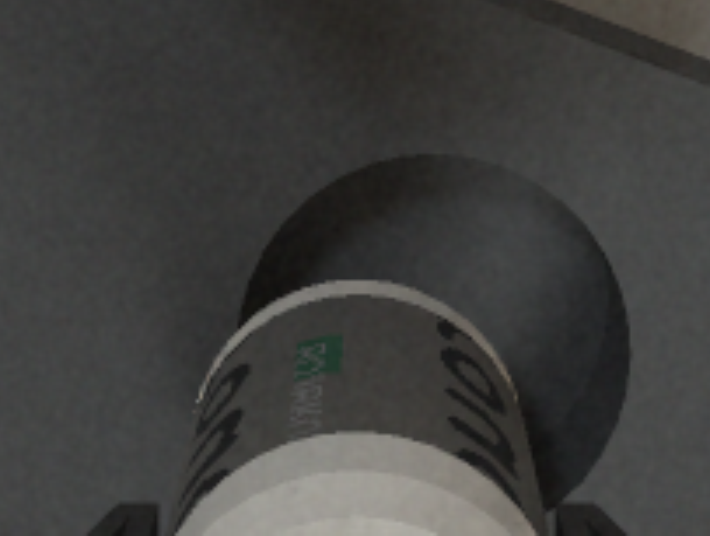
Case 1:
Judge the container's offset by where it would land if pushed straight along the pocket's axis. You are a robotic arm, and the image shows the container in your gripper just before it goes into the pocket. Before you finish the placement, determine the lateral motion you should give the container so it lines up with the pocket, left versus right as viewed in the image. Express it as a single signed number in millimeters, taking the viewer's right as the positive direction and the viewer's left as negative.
+7.6 mm
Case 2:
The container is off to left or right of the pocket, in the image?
Left
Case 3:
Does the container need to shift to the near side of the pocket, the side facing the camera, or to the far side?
near
